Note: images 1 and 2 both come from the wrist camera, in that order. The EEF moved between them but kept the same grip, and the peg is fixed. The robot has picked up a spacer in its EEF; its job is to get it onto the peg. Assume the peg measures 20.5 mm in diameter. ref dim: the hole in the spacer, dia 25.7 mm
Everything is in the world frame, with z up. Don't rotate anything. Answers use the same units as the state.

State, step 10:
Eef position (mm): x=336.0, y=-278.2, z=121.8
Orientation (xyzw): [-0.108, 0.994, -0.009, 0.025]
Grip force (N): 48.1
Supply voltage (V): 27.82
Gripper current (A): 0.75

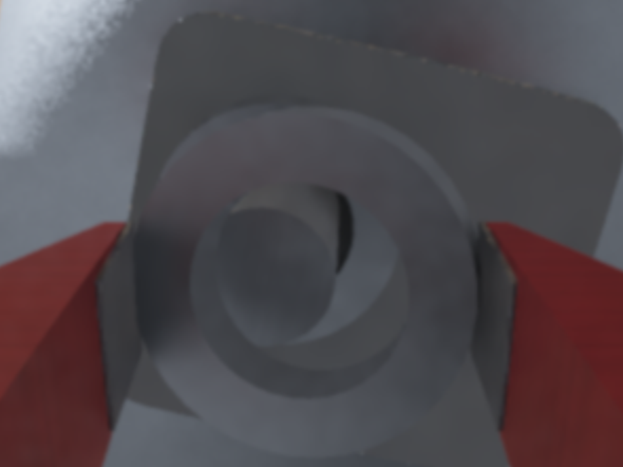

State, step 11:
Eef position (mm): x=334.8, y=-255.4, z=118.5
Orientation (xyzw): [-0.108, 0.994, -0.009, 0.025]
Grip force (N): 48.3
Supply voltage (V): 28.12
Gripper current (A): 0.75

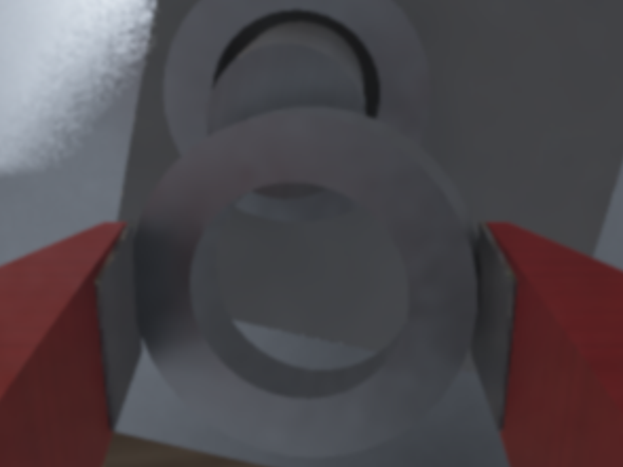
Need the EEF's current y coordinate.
-255.4

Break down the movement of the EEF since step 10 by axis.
x=-1.2, y=22.8, z=-3.3
